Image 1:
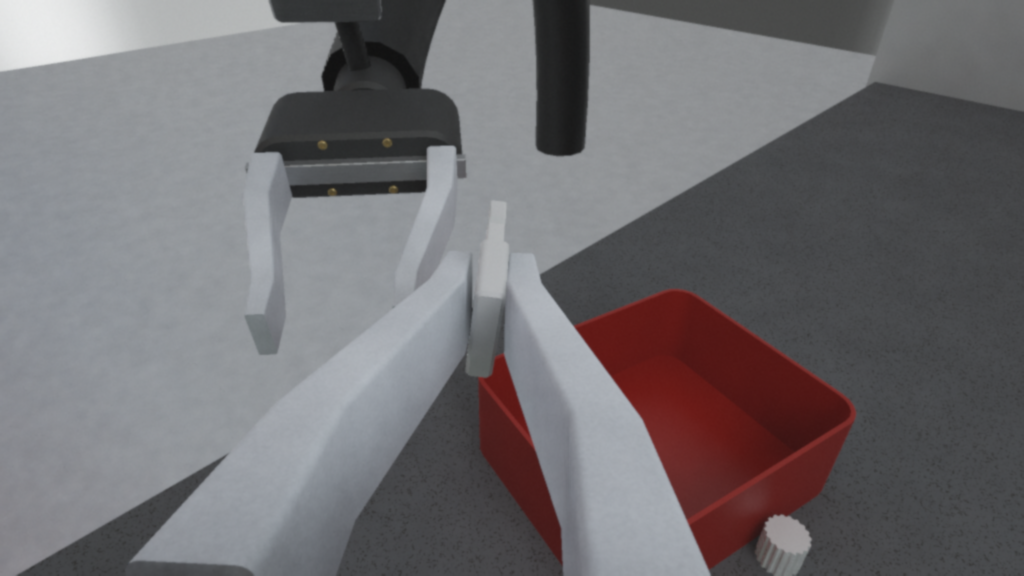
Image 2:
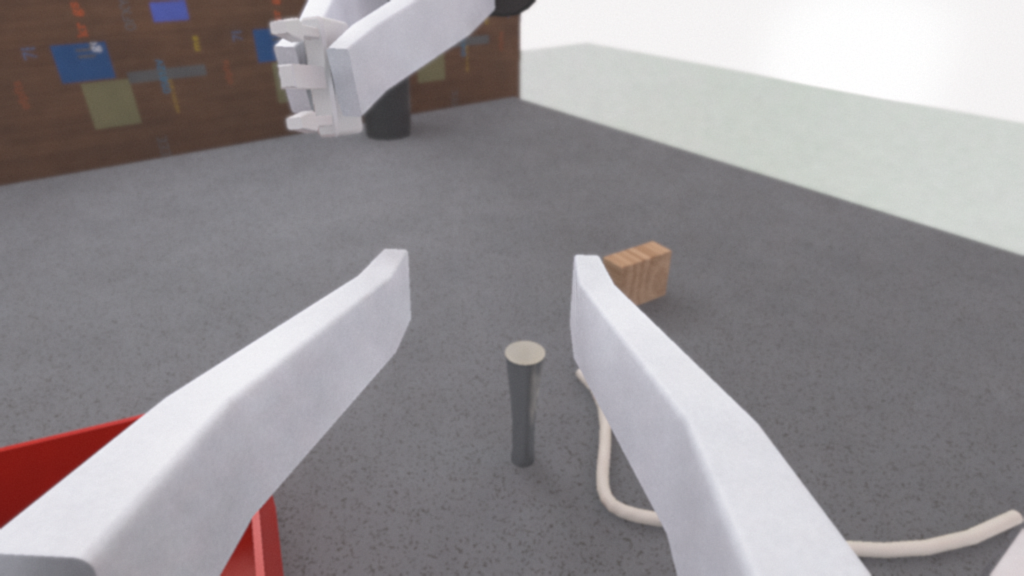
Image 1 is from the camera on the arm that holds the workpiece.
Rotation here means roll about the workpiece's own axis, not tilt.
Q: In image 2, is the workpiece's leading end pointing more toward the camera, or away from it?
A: Toward
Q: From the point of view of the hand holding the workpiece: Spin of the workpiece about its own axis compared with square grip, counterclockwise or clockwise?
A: Clockwise
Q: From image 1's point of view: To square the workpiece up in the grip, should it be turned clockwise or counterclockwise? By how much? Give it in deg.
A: Counterclockwise, 7°
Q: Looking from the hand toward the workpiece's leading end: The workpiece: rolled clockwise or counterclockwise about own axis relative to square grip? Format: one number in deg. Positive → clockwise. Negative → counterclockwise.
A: 7
